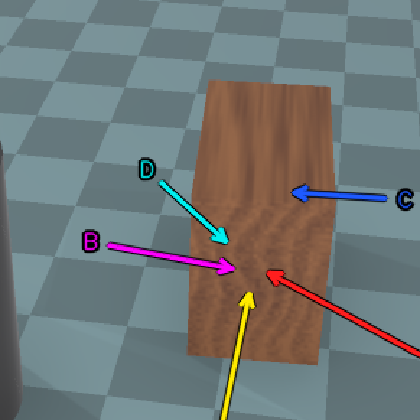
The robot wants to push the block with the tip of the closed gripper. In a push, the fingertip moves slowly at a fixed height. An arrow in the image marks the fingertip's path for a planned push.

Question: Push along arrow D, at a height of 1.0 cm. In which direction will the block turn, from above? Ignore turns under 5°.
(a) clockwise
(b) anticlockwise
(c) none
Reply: a
